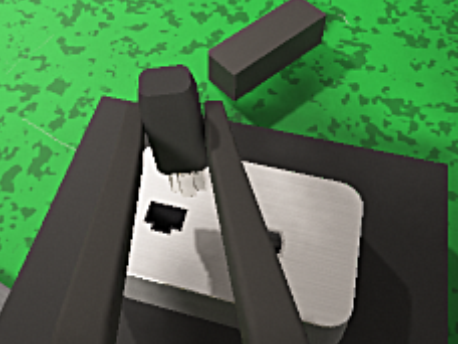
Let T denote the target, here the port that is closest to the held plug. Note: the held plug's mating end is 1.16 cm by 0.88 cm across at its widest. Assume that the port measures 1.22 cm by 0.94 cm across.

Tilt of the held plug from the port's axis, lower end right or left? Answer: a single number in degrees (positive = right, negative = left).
6
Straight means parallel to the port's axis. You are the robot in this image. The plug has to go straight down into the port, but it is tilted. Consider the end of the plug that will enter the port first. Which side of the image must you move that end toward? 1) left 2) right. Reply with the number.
1
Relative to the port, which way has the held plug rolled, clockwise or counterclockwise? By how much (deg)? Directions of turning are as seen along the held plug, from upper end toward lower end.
17 deg counterclockwise
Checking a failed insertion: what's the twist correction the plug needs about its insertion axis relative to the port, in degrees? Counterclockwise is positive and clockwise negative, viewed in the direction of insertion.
-17°
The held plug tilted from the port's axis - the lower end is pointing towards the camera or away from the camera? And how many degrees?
2 deg towards
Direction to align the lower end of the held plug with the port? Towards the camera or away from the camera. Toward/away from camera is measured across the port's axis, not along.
Towards
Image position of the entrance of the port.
(165, 215)
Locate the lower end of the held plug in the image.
(189, 183)
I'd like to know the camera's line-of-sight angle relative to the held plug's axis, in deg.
35
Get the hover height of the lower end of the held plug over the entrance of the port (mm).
11.6
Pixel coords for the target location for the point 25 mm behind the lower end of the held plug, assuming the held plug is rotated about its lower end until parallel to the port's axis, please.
(187, 140)
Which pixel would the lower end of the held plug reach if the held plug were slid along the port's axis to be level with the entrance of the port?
(189, 201)
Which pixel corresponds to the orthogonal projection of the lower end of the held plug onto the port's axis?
(163, 198)
